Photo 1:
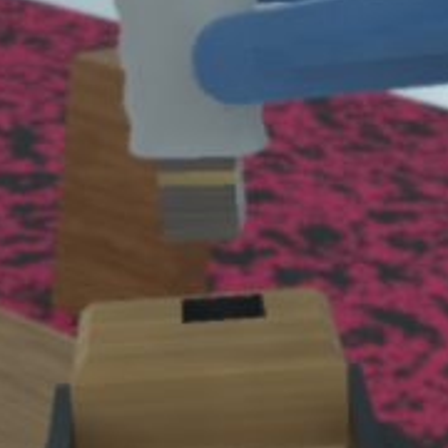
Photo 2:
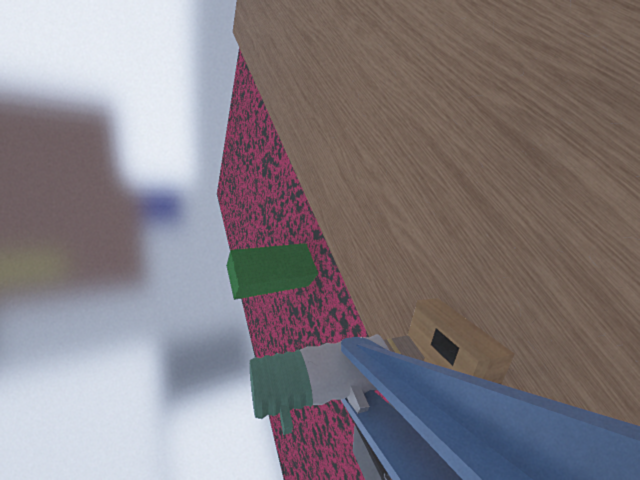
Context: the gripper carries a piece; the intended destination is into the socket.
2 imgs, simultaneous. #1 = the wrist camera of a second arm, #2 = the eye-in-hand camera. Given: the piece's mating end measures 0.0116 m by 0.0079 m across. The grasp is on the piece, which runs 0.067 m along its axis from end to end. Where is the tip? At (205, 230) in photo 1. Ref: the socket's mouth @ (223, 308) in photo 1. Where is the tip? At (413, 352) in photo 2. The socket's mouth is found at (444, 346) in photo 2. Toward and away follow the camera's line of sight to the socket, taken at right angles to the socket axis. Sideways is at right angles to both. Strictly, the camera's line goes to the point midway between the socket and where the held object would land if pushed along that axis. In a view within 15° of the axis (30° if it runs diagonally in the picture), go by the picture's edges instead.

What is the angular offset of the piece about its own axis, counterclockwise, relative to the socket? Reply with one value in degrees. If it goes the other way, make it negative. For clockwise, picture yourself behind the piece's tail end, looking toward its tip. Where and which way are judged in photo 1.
-10.5

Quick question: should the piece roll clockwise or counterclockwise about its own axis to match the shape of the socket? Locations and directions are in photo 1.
Counterclockwise

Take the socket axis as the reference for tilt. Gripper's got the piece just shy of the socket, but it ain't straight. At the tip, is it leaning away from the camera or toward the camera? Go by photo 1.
Away

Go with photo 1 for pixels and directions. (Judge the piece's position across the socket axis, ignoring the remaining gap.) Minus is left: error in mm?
-1.9 mm

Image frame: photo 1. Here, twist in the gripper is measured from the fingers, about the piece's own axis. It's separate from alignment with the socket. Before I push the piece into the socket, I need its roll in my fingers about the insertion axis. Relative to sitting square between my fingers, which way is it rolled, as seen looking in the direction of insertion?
Clockwise

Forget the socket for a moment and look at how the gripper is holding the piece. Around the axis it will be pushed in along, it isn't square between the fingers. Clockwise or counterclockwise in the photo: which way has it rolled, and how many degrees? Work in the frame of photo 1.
clockwise, 30.1 degrees

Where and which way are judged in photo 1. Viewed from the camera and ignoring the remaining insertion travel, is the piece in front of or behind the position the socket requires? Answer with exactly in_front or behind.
in_front
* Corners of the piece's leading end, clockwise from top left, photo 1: (175, 222), (244, 220), (238, 240), (166, 241)
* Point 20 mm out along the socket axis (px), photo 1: (215, 189)
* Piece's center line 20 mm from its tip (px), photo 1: (194, 107)
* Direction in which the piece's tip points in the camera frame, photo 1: [0.06, 0.92, 0.38]
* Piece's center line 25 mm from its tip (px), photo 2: (361, 363)
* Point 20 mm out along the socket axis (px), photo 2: (406, 353)
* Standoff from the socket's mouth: 14.2 mm
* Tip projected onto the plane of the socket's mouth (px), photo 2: (439, 347)
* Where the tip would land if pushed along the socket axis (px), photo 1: (211, 314)

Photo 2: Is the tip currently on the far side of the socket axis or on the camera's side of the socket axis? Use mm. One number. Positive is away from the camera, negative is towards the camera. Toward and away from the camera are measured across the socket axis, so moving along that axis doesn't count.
+2.9

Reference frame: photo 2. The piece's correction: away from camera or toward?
Toward the camera.
